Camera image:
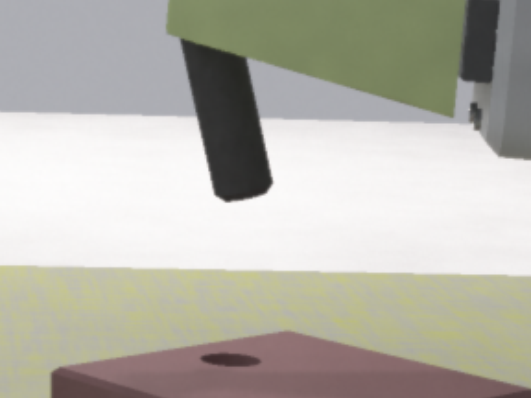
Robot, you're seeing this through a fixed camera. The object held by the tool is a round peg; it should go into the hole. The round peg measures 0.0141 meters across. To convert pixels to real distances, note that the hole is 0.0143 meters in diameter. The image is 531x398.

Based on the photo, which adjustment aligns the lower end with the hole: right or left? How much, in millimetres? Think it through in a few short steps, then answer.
Lower end at [245, 197], hole at [230, 359]
Gap along the axis ≈ 38.8 mm
Pushed straight in, it lands at [240, 361]
Its miss has a component of 9.7 px right
Scale that way ≈ 4.31 px/mm
Offset = 9.7 / 4.31 = 2.3 mm
So: left, 2.3 mm
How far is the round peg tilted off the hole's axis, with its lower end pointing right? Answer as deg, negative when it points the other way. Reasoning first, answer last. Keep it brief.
Lower end at [245, 197]
30 mm back along its center line: [218, 71]
If it were straight, that would be at [249, 68]
The difference has a component of 31.4 px left
At about 4.36 px/mm, that's 31.4 / 4.36 = 7.2 mm
Its tail end leans asin(7.2 / 30) = 14° that way, so its lower end points right
So: 14
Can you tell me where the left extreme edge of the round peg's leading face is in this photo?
[224, 201]
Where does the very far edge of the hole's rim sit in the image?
[230, 353]
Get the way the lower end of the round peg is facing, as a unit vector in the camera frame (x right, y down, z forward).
[0.22, 0.98, 0.04]
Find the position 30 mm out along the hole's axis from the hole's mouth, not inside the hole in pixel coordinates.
[234, 233]
